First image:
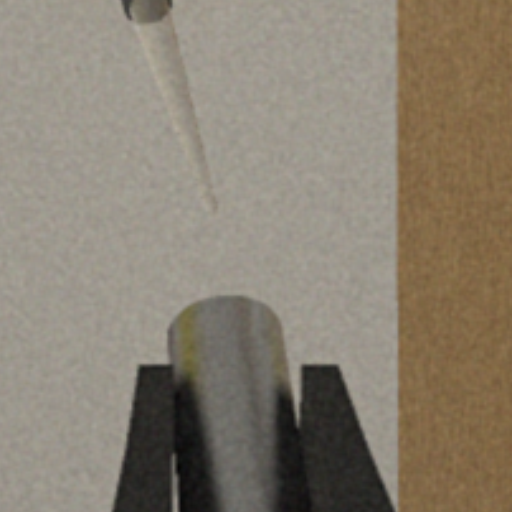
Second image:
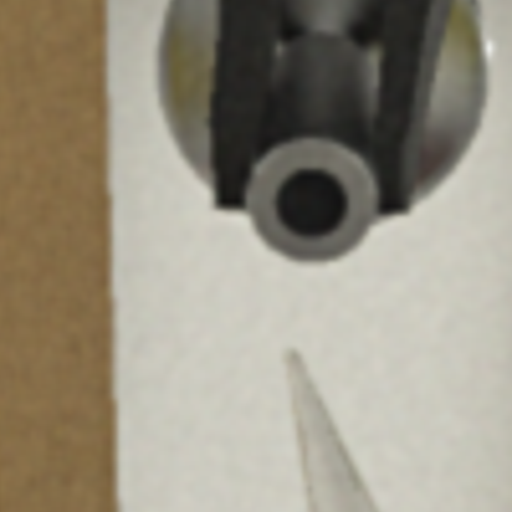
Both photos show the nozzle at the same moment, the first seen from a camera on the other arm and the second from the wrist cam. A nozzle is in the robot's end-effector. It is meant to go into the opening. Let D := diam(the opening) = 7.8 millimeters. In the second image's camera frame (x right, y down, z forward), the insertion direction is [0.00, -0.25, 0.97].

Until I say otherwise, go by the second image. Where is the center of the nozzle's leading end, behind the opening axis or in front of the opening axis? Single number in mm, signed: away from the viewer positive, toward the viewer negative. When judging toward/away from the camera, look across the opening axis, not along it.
+7.3

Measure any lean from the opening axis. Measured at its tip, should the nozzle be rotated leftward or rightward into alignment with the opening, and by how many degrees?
Rightward, 7.9°

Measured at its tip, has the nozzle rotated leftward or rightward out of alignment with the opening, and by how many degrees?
Leftward, 7.9°

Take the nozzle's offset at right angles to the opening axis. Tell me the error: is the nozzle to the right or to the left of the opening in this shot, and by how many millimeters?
To the left, 0.6 millimeters

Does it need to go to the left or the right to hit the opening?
right

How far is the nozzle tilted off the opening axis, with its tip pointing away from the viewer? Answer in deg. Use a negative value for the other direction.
+1.2

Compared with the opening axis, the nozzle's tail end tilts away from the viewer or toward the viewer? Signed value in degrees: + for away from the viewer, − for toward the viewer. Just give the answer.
-1.2
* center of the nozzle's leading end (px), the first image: (214, 216)
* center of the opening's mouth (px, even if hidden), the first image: (224, 332)
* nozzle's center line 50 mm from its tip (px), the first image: (152, 17)
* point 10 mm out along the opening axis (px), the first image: (217, 269)
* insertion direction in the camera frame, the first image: [0.06, 0.57, -0.82]
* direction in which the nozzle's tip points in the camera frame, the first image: [0.19, 0.56, -0.80]
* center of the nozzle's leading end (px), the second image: (291, 354)
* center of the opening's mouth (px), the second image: (311, 203)
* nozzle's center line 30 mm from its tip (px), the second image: (330, 475)
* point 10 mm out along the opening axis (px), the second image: (309, 230)
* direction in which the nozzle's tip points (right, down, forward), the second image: [-0.14, -0.25, 0.96]
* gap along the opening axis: 26.7 mm
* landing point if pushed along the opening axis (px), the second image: (299, 268)
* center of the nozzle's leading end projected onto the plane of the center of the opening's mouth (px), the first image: (232, 371)
